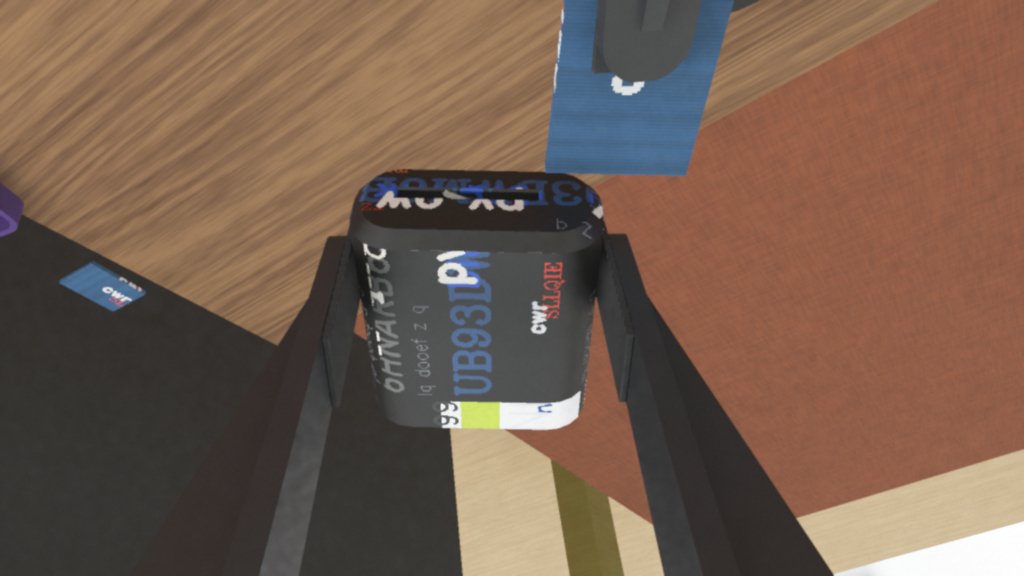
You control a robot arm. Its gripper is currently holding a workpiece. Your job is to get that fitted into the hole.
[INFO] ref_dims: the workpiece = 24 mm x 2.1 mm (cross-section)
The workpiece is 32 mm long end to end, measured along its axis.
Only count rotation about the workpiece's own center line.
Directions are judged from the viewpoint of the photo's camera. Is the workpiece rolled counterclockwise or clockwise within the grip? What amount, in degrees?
Clockwise, 8.7 degrees
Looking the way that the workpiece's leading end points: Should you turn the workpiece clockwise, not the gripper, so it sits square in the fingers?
No
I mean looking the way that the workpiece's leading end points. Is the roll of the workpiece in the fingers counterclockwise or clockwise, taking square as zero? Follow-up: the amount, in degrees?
Clockwise, 8.7 degrees
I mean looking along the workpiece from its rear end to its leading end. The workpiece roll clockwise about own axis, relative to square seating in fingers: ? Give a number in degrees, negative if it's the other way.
8.7
